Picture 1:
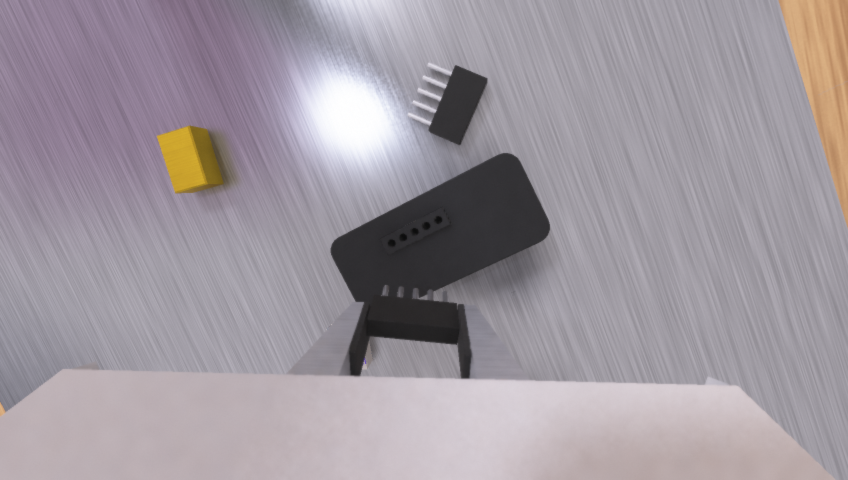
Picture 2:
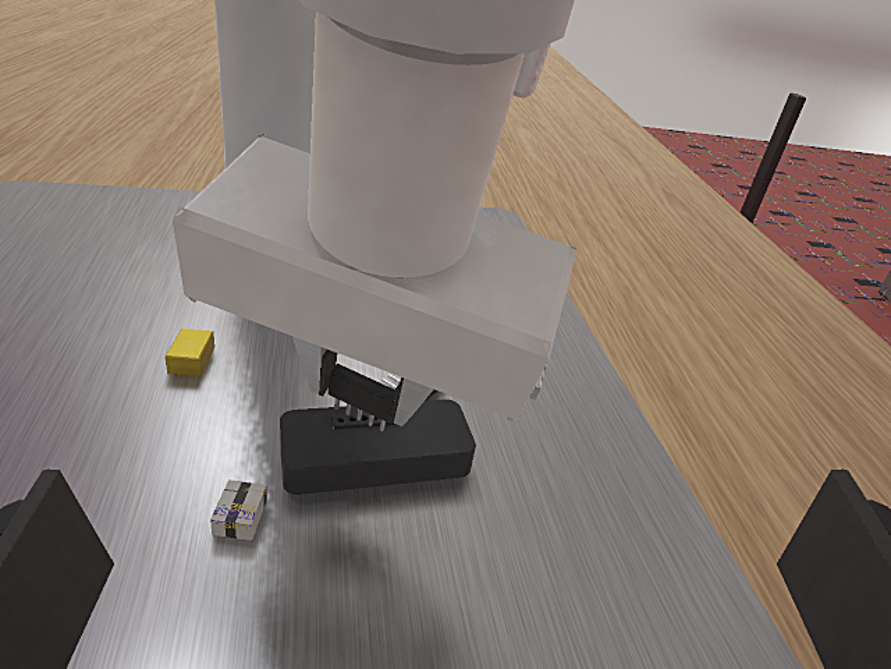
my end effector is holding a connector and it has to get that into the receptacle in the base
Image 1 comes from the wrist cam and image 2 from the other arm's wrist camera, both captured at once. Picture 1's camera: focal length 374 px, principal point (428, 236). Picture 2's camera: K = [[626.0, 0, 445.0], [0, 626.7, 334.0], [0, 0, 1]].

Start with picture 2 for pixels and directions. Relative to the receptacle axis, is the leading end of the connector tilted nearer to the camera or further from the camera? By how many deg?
Further, 14.6°
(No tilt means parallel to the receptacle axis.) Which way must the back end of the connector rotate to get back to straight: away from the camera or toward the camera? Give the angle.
Away from the camera, 14.6°
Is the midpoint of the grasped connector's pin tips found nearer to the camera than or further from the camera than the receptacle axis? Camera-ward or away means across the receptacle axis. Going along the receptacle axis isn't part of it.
Nearer
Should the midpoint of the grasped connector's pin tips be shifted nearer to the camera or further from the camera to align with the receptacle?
Further
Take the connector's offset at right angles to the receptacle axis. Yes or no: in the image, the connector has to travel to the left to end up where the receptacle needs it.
No
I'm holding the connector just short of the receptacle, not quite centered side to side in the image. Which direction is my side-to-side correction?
Rightward.
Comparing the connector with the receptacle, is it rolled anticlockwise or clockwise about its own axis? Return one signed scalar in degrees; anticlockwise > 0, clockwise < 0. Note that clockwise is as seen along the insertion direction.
-34.6
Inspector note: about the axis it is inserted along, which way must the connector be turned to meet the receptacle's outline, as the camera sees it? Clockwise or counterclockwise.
counterclockwise
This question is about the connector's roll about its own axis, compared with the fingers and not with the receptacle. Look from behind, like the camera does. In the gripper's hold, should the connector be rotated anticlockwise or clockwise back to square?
It should be rotated anticlockwise by 5.0 degrees.
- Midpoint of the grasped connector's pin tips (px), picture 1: (415, 290)
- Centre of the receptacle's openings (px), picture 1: (414, 231)
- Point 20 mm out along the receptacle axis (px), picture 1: (404, 239)
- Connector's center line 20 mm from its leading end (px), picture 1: (413, 324)
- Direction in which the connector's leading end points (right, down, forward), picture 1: [0.01, -0.36, 0.93]
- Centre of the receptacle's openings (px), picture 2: (364, 418)
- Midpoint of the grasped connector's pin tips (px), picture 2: (359, 418)
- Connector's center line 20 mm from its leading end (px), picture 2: (364, 388)
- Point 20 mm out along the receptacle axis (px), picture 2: (366, 382)
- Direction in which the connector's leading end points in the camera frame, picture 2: [-0.19, 0.65, 0.73]
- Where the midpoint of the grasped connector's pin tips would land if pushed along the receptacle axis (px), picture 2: (357, 447)
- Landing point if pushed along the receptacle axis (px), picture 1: (422, 278)
